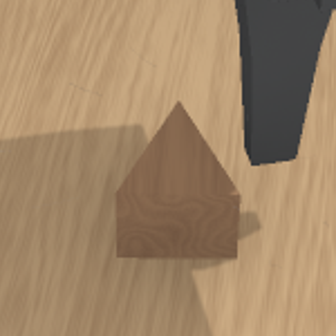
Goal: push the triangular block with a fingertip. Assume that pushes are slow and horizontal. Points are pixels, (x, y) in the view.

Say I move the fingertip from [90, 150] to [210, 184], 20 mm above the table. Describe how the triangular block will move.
It slides, and turns clockwise by about 55° (seen from above).
